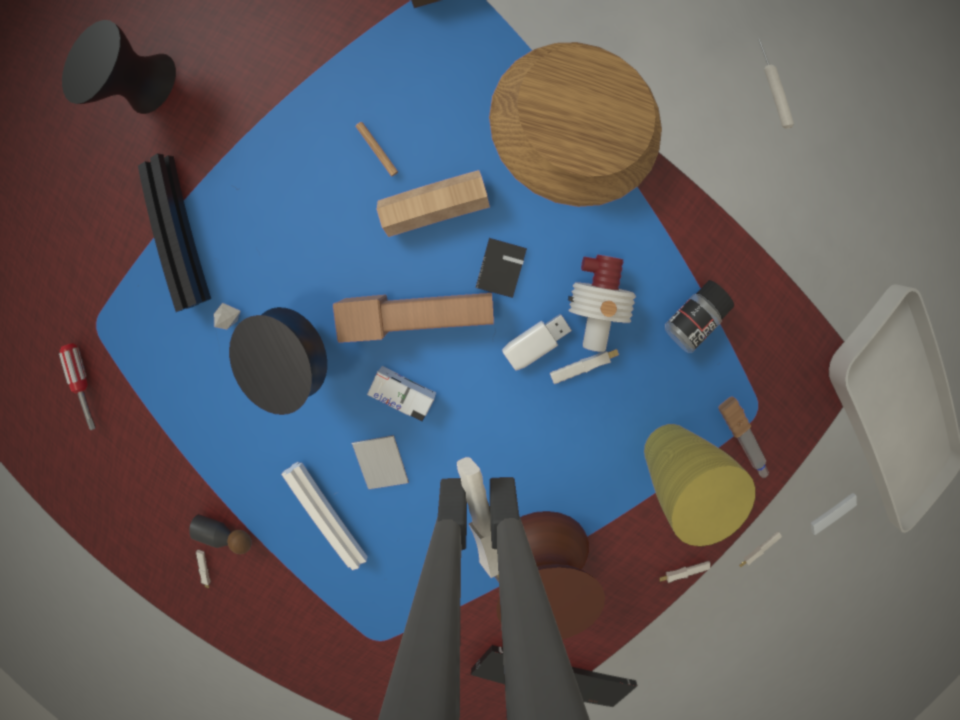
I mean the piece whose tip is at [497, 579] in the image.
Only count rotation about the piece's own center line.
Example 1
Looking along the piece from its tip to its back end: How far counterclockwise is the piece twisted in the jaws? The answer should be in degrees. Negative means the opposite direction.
-26
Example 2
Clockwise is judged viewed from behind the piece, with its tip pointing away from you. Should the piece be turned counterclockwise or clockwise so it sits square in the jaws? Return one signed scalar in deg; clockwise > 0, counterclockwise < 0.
+26
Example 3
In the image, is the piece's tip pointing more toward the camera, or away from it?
away
